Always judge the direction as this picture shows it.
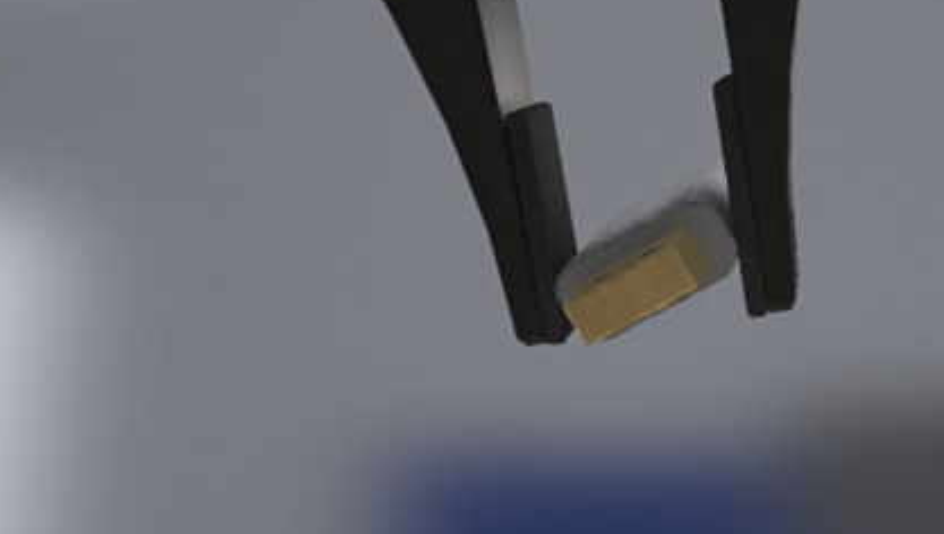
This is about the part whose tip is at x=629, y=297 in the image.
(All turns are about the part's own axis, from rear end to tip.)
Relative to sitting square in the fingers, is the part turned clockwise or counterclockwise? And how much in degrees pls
counterclockwise, 20°
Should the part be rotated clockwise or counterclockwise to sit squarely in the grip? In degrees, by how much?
clockwise, 20°
